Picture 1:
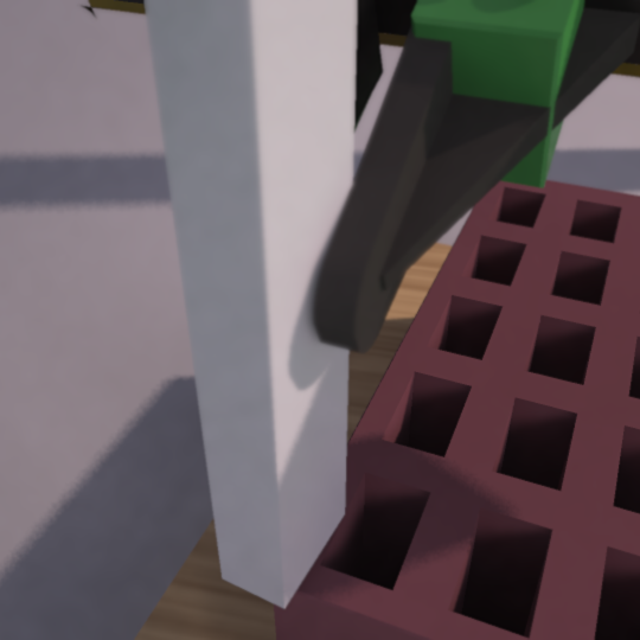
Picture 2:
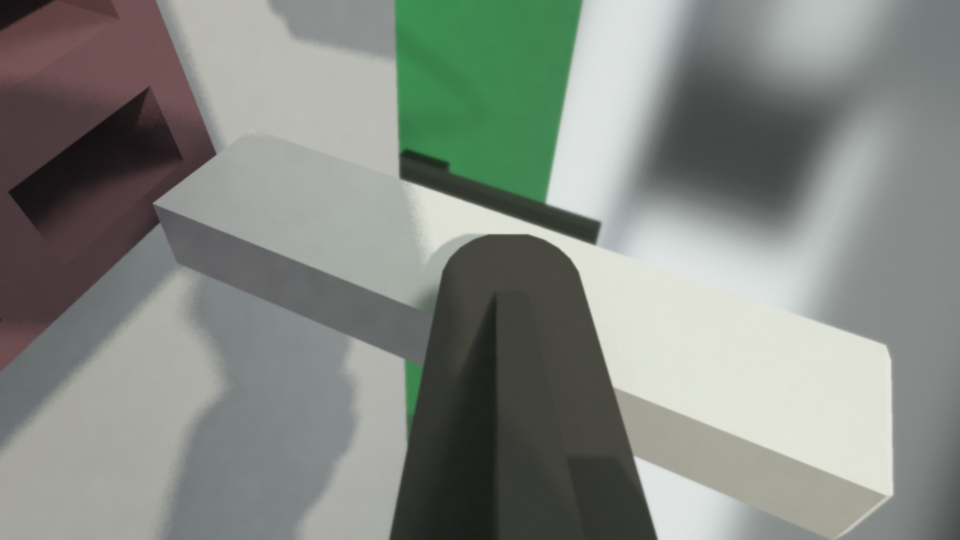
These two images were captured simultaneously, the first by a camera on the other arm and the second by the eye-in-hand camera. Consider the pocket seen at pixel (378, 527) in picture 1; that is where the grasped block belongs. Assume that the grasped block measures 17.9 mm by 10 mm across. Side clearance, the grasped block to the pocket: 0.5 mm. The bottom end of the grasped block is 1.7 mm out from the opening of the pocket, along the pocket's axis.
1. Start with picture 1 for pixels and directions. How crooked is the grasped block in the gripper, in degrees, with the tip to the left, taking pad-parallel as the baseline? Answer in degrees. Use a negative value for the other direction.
0

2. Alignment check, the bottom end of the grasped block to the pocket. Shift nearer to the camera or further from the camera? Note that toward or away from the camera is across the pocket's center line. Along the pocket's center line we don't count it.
further

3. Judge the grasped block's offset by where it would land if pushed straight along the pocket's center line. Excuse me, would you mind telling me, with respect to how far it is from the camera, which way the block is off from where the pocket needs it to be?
Too near the camera

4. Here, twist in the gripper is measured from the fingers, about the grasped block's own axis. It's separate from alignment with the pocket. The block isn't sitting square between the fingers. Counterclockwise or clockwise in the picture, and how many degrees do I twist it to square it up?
Counterclockwise, 5°

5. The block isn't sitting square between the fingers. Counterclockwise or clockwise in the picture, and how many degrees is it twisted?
Clockwise, 5°

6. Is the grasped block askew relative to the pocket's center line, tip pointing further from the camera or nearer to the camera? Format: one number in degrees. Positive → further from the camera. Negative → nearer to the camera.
0

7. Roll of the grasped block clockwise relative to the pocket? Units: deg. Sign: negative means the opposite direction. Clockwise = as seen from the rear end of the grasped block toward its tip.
5

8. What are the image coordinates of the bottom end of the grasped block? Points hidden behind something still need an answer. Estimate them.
(286, 549)

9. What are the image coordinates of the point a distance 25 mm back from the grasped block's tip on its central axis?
(280, 424)

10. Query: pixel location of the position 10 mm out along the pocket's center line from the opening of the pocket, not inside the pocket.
(380, 483)

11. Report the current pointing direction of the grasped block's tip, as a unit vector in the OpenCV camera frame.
[0.00, 0.80, 0.60]

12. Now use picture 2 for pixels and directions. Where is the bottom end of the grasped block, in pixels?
(209, 191)

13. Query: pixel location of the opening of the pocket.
(108, 174)

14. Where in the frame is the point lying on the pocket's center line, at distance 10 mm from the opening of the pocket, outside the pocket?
(179, 201)

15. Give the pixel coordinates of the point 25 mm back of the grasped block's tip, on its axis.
(372, 253)

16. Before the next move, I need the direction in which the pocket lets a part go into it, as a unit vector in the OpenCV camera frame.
[-0.91, -0.33, 0.24]

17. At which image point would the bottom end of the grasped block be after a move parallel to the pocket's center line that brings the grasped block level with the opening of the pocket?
(199, 187)

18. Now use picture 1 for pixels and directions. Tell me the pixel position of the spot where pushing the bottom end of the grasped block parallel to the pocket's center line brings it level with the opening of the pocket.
(286, 556)

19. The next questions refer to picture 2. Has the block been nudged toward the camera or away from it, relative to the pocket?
Away from it

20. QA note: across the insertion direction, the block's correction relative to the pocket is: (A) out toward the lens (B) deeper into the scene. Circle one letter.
A
